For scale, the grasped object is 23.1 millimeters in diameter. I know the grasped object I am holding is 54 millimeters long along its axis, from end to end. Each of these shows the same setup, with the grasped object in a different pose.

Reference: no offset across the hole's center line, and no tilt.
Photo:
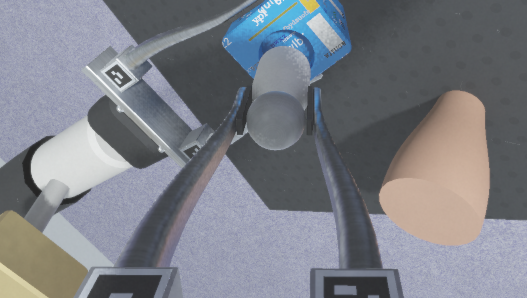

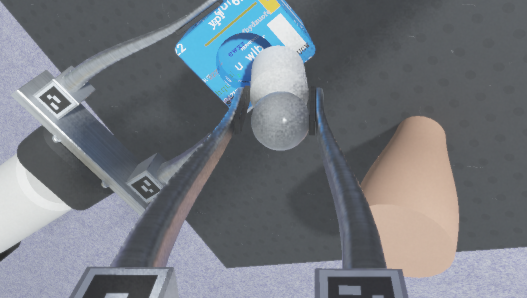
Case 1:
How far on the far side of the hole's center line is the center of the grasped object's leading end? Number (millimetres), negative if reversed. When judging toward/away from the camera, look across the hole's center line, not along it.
2.9
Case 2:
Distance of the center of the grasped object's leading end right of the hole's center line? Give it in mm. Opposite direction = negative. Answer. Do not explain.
13.8
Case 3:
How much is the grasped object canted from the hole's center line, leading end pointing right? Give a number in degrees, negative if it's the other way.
1
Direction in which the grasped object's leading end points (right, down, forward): [-0.09, -0.40, 0.91]
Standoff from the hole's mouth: 3.3 mm

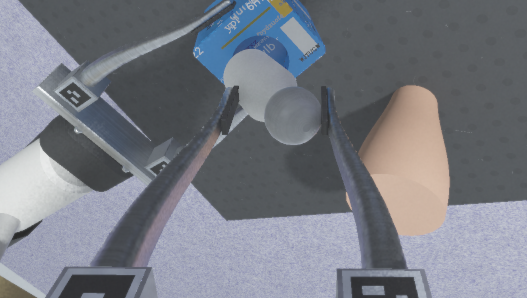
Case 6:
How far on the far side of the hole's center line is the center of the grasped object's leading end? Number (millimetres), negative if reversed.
-0.8
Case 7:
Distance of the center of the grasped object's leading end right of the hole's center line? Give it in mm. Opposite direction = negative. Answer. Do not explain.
-5.7
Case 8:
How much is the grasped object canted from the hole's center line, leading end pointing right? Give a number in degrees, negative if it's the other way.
-20
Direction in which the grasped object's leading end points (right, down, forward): [-0.48, -0.33, 0.81]
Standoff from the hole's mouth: 14.2 mm

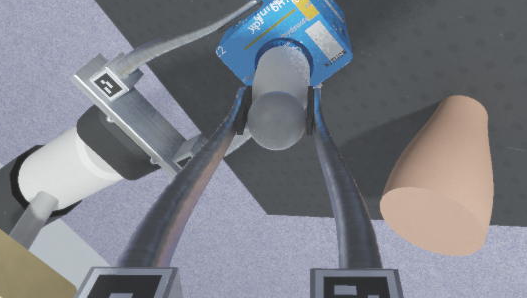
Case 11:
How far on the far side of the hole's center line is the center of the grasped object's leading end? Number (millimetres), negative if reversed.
0.2
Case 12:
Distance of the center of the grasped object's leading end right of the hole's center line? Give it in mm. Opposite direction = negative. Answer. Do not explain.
0.1
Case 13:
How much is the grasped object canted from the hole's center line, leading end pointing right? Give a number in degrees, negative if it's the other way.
0
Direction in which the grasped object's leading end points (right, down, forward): [-0.01, -0.39, 0.92]
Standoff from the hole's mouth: 4.6 mm

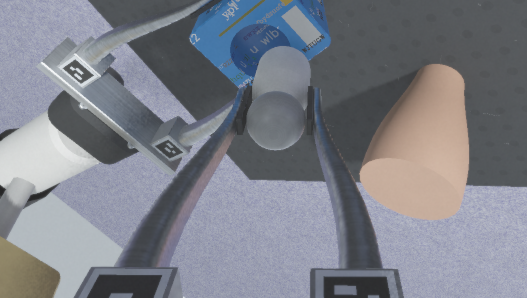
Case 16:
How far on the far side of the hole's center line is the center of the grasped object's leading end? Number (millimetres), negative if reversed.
6.5
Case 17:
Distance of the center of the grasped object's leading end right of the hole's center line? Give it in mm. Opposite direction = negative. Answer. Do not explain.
10.7
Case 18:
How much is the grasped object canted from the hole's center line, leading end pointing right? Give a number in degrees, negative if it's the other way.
4
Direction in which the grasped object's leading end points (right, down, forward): [0.01, -0.39, 0.92]
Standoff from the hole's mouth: 3.5 mm

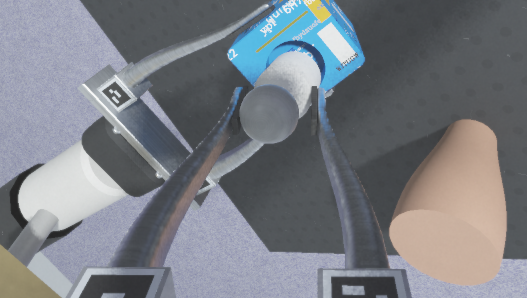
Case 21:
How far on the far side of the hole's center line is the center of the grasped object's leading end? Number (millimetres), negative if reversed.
2.3
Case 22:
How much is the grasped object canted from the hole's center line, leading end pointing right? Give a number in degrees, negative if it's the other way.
10
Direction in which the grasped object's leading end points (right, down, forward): [0.17, -0.28, 0.95]
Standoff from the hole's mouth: 3.2 mm

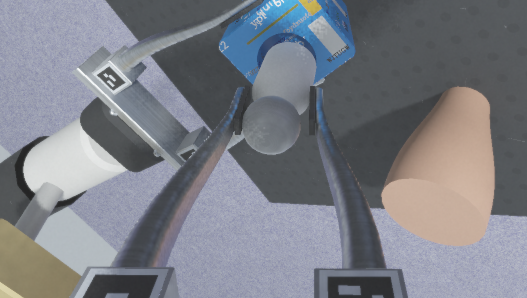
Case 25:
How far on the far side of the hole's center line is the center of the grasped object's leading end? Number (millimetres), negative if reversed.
-0.5
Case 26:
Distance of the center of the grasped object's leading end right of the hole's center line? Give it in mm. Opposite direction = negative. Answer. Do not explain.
1.8
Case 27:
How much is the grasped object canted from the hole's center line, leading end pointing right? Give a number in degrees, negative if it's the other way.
5
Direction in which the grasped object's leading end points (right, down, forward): [0.11, -0.48, 0.87]
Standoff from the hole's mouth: 5.5 mm

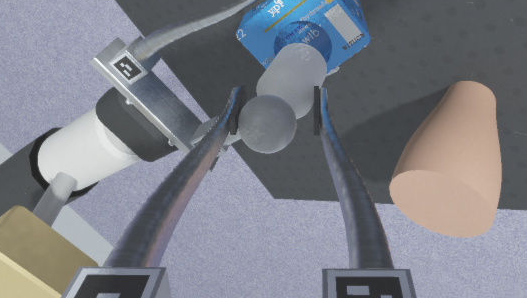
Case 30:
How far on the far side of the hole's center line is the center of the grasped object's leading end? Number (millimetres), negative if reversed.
3.5
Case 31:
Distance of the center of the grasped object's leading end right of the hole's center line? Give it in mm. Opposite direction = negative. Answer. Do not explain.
0.0
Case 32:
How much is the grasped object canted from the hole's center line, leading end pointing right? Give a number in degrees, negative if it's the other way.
14
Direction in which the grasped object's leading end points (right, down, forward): [0.25, -0.47, 0.85]
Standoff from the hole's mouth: 11.8 mm
